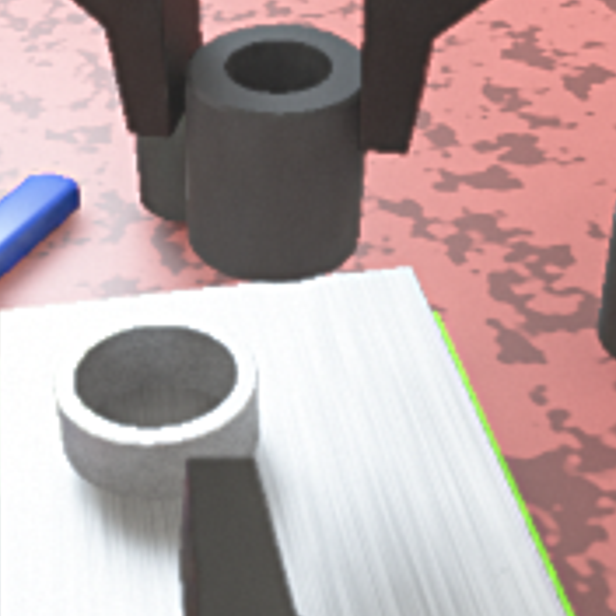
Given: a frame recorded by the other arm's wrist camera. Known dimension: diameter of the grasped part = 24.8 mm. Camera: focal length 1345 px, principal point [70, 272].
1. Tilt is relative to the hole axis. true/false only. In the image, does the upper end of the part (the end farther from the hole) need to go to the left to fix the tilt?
true
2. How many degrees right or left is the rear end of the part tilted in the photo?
2° right.
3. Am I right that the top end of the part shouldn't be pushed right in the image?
Yes
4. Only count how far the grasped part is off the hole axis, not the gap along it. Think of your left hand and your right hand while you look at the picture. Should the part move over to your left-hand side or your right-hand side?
It should move over to the left-hand side.
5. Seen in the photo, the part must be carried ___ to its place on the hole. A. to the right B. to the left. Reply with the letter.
B
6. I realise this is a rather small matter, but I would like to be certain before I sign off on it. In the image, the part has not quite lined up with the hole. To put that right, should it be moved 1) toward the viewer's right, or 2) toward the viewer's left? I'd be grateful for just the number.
2
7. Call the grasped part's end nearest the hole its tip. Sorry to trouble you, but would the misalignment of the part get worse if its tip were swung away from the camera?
Yes
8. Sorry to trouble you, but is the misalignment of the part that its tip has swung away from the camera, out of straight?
Yes
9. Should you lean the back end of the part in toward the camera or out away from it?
away
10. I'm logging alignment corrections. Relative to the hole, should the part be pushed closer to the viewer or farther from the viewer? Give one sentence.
It should be pushed closer to the viewer.
